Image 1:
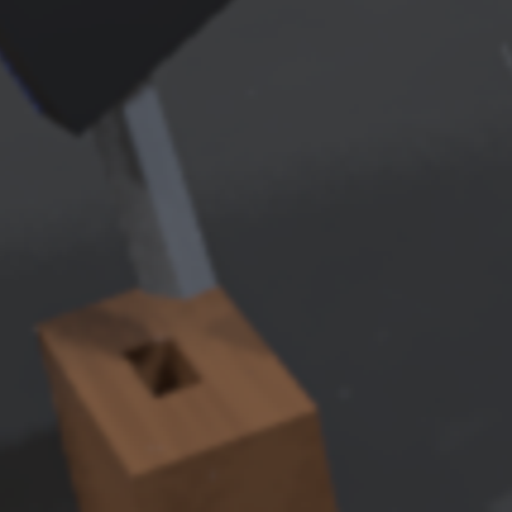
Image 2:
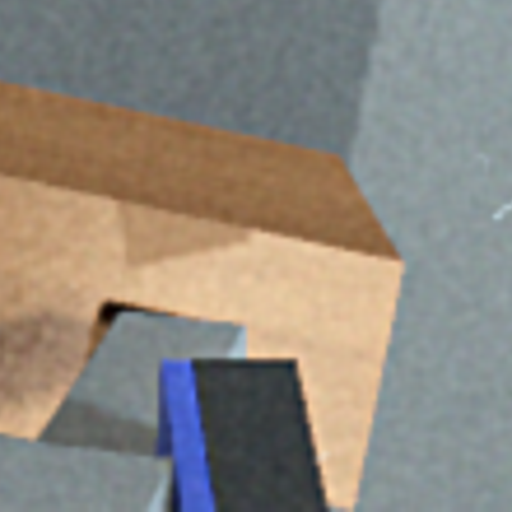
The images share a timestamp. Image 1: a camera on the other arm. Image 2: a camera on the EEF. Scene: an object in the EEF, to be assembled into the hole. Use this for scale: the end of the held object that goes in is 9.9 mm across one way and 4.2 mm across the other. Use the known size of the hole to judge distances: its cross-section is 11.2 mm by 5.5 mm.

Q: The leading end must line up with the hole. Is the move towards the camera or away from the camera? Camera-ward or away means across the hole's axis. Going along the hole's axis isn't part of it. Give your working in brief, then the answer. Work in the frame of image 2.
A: Image 2: leading end at (182, 345), hole at (161, 348)
Image 1: leading end at (179, 289), hole at (162, 365)
Let g be the gap along the axis, d the offset away from image 2's camera, and s the offset to the right in image 2
s ≈ 1.7 mm
In image 2 it looks 0.2 mm out along the axis: 0.38 g + 0.92 d - 0.01 s = 0.2
In image 1 it looks 7.4 mm out along the axis: 0.86 g - 0.33 d - 0.4 s = 7.4
Solving: g = 8.2 mm, d = -3.1 mm
So: away

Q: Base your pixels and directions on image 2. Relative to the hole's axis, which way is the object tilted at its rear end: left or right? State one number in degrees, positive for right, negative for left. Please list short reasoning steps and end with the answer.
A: Leading end at (182, 345)
20 mm back along its center line: (126, 445)
If it were straight, that would be at (216, 464)
The difference has a component of 82.1 px left
At about 14.63 px/mm, that's 82.1 / 14.63 = 5.6 mm
Its rear end leans asin(5.6 / 20) = 16° that way, so its leading end points right
So: -16

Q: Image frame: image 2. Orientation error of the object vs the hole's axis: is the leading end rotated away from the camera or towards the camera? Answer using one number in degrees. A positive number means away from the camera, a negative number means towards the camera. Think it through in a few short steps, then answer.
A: Leading end at (182, 345)
20 mm back along its center line: (126, 445)
If it were straight, that would be at (216, 464)
The difference has a component of 35.5 px towards the camera
At about 14.9 px/mm, that's 35.5 / 14.9 = 2.4 mm
Its rear end leans asin(2.4 / 20) = 7° that way, so its leading end points away from the camera
So: +7

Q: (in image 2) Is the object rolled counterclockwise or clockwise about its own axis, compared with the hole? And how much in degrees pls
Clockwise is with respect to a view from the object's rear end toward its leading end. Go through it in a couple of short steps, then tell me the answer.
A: Across its leading end, its midline runs from (120, 338) to (246, 352)
Matched to the hole, that would run from (121, 324) to (245, 366)
So it's rolled about 13° counterclockwise
So: counterclockwise, 13°

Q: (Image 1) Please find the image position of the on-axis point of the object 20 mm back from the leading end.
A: (123, 113)

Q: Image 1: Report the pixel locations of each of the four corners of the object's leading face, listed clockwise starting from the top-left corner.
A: (142, 293), (175, 279), (217, 285), (183, 300)

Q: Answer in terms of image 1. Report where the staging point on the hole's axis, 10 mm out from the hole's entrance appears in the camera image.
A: (144, 286)

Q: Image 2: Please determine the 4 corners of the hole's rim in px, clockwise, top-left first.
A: (101, 300), (235, 329), (221, 396), (87, 367)

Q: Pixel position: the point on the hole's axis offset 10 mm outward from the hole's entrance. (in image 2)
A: (175, 401)

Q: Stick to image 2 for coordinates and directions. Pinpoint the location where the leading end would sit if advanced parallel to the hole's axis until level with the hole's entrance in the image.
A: (171, 304)

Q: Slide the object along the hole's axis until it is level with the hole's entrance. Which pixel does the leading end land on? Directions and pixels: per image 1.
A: (193, 354)

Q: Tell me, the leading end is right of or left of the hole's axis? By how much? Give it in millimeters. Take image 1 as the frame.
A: right, 3.5 mm

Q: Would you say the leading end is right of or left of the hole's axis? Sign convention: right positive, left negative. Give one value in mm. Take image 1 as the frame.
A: +3.5
